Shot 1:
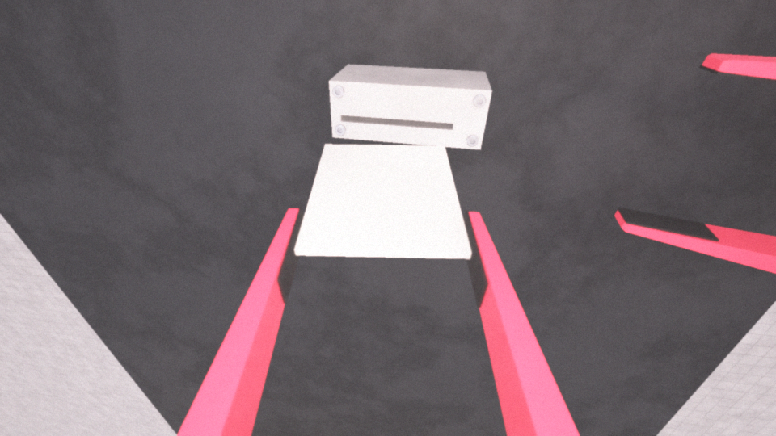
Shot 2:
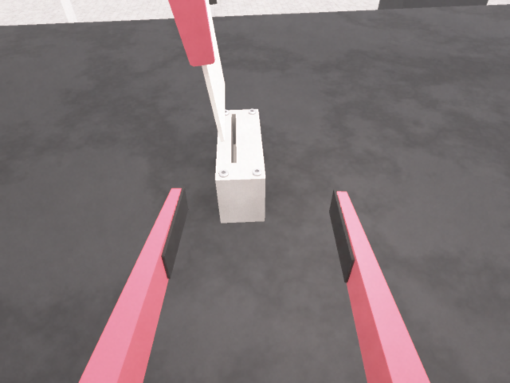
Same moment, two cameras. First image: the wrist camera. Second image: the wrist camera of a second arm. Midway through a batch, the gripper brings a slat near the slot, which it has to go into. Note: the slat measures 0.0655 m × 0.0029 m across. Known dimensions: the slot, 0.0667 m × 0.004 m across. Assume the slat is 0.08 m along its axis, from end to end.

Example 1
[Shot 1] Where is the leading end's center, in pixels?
[384, 147]

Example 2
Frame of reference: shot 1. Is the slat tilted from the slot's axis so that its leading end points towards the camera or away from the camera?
Towards

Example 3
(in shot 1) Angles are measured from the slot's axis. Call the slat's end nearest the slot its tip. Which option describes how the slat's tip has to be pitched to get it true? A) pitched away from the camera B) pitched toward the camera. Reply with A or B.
A

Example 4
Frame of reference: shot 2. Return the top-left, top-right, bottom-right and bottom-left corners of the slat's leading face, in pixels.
[221, 85], [224, 84], [224, 141], [220, 142]

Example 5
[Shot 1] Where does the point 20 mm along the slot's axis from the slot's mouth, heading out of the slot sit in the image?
[390, 135]

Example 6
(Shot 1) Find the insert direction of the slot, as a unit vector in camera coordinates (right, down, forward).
[0.17, -0.56, 0.81]

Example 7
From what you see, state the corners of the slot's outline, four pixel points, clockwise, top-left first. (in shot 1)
[340, 115], [453, 123], [452, 130], [340, 121]

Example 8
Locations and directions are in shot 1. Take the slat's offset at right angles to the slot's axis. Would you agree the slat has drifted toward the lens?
No

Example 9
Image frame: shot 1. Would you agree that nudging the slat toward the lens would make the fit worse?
No

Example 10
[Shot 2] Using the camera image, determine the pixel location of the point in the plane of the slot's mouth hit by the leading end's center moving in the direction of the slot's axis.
[224, 134]

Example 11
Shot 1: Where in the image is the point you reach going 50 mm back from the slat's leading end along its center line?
[383, 203]

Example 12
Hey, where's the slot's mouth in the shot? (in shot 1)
[395, 122]

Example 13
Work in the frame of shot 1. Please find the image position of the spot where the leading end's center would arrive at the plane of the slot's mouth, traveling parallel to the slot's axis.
[390, 133]

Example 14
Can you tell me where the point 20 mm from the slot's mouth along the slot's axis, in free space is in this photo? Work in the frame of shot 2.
[232, 113]

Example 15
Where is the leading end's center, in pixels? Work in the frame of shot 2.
[222, 111]

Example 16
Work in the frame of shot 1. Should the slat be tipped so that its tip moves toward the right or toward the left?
Its tip should move toward the right.

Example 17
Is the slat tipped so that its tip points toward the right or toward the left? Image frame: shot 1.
Its tip points toward the left.

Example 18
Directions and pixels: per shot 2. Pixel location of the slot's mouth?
[233, 136]

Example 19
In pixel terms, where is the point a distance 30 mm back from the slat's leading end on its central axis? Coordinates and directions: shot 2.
[215, 75]

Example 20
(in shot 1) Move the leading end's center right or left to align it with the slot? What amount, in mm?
Right, 1 mm

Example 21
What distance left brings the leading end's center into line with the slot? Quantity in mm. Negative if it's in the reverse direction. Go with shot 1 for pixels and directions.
-1

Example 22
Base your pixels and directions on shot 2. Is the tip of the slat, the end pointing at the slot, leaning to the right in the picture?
Yes

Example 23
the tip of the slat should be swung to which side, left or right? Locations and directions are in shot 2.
left
